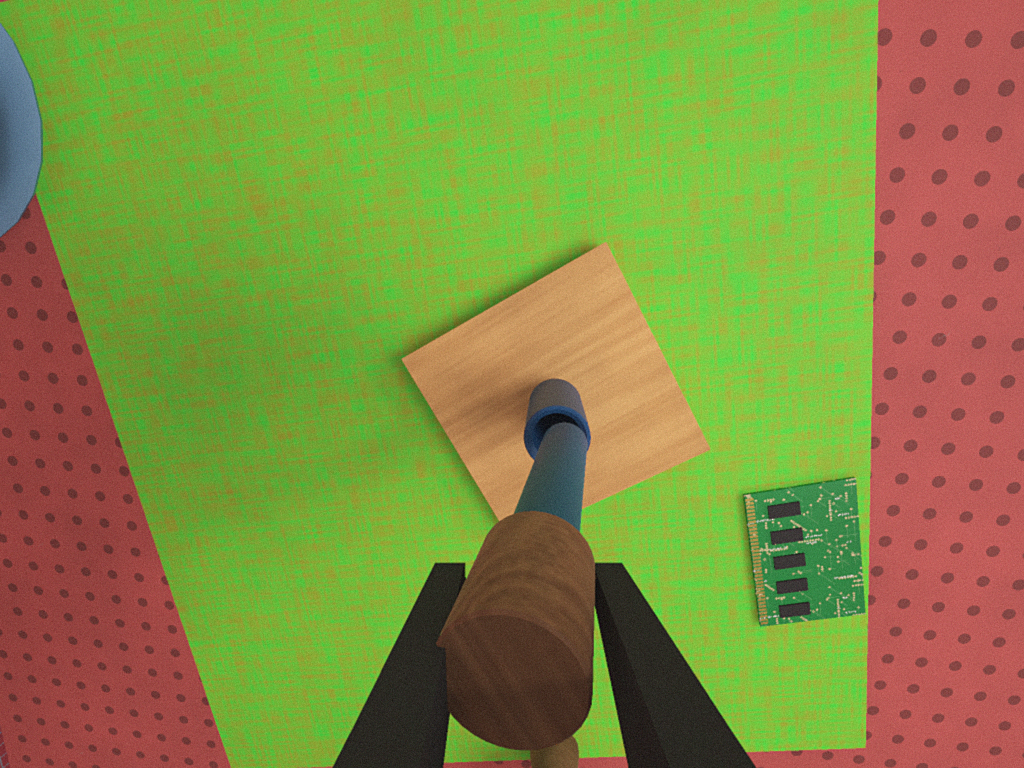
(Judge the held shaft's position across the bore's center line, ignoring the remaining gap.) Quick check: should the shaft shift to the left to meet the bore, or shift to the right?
It should shift to the left.
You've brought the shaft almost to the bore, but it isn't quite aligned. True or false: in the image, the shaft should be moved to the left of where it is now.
True
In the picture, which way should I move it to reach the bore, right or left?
left
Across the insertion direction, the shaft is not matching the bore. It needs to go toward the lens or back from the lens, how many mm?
Back from the lens, 1 mm.
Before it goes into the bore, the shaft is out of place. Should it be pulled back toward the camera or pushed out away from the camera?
Pushed out
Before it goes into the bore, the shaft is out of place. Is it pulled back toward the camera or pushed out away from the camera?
Pulled back
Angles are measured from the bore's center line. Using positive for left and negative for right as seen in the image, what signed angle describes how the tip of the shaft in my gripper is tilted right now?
-6.3°
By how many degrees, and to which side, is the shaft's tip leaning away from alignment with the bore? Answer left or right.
6.3 degrees, right
